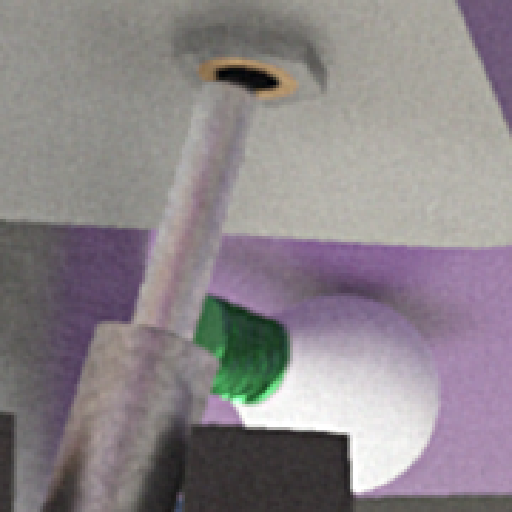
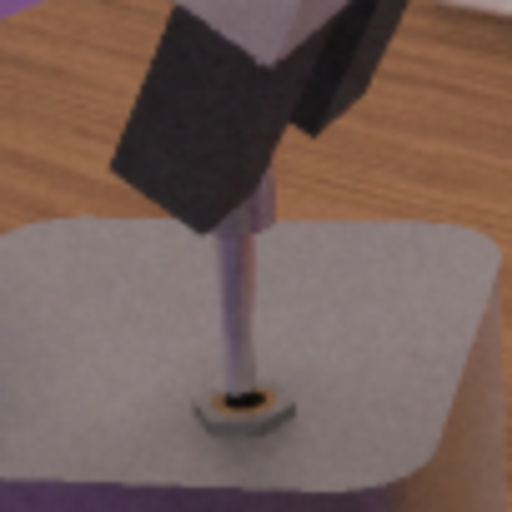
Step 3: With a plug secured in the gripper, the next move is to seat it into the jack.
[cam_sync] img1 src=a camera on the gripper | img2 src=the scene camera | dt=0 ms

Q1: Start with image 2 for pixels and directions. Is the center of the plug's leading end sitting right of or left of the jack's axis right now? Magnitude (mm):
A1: left, 0.6 mm
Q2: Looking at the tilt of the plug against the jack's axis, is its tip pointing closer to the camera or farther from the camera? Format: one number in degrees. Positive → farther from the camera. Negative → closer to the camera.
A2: -6
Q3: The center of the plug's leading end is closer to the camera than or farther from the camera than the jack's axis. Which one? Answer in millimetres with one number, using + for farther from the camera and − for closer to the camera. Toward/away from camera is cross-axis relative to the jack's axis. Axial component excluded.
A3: 1.3
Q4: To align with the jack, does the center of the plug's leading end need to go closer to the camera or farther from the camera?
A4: closer
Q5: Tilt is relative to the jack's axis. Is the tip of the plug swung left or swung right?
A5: It's swung left.
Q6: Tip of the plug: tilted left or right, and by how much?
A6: Left by 3°
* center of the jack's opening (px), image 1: (247, 78)
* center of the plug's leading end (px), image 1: (233, 87)
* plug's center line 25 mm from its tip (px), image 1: (126, 450)
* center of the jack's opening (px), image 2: (244, 400)
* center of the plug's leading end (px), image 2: (237, 392)
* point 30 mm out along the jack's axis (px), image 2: (224, 125)
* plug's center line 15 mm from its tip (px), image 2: (234, 252)
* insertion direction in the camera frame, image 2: [0.12, 0.84, 0.53]
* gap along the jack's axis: 0.3 mm
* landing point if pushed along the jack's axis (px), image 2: (237, 395)
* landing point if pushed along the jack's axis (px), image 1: (234, 82)
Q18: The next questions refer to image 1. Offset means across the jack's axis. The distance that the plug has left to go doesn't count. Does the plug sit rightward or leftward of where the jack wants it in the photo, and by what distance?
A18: Leftward, 0.8 mm
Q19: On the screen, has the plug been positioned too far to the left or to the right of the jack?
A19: It has been positioned too far to the left.
